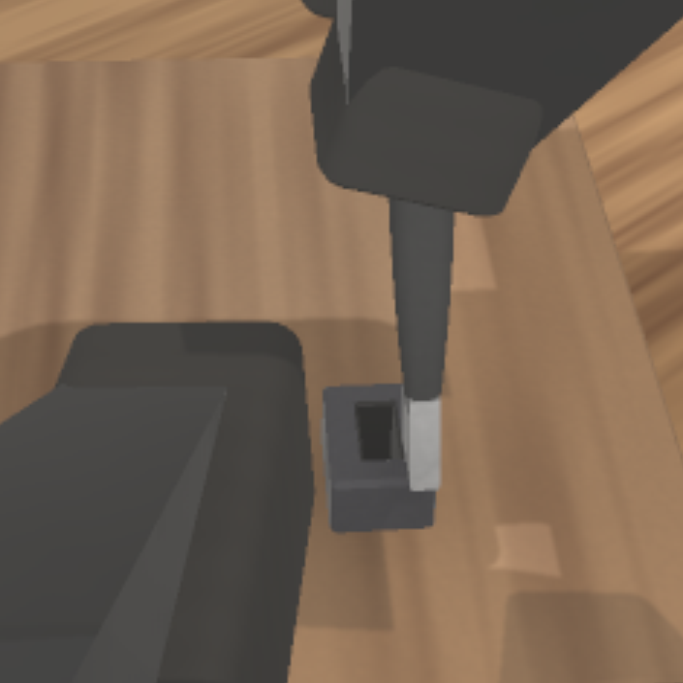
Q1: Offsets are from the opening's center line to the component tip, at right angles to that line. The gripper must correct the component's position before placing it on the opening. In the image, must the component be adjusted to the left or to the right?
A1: To the left
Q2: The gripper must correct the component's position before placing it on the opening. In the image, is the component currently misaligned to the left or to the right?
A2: To the right
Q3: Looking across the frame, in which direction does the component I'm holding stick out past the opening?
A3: To the right.
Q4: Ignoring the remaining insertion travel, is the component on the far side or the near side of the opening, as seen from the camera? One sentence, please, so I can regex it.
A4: It is on the near side.
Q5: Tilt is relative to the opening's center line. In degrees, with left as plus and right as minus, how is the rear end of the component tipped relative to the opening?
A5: +3°
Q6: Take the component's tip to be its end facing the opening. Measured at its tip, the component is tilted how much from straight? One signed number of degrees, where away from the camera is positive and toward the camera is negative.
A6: -5°
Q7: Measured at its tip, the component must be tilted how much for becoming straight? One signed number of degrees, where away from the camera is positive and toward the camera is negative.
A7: +5°
